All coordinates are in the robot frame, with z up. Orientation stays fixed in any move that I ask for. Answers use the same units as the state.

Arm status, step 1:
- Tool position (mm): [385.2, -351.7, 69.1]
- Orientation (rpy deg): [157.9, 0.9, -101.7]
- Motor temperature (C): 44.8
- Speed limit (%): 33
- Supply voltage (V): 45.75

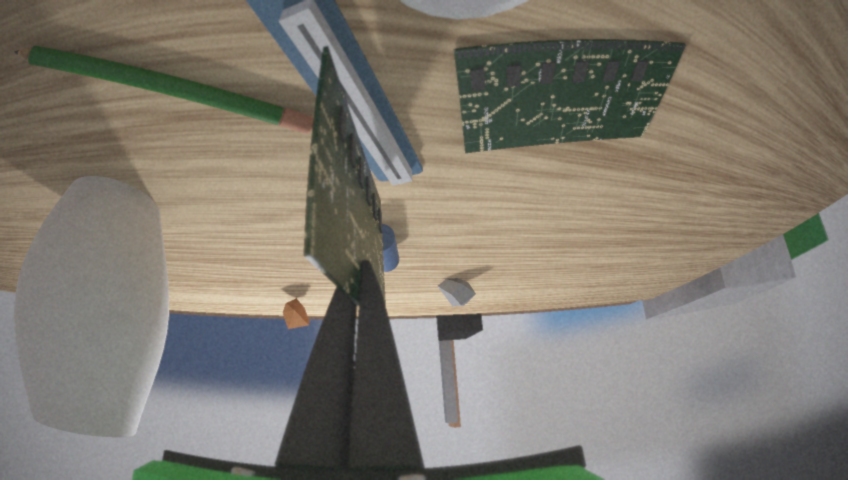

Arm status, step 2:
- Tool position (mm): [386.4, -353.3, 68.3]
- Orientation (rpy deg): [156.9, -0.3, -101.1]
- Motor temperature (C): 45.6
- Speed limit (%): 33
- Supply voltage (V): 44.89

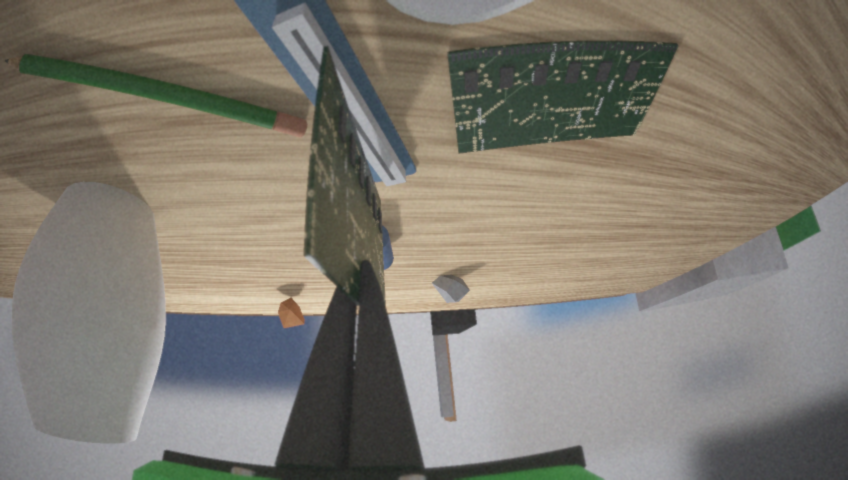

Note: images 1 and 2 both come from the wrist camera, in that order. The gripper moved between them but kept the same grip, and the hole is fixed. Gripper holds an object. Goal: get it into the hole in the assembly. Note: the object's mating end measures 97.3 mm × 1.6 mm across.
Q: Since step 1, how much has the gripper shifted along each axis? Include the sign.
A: [1.2, -1.6, -0.8]
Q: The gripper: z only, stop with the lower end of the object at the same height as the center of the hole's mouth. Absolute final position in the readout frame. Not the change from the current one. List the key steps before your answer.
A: Now at [386.4, -353.3, 68.3]
Move by [0.0, 0.0, -8.1]
x: 386.4 + 0.0 = 386.4
y: -353.3 + 0.0 = -353.3
z: 68.3 - 8.1 = 60.2
Answer: [386.4, -353.3, 60.2]
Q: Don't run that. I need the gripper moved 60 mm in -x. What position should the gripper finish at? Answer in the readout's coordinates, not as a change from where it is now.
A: [326.4, -353.3, 68.3]
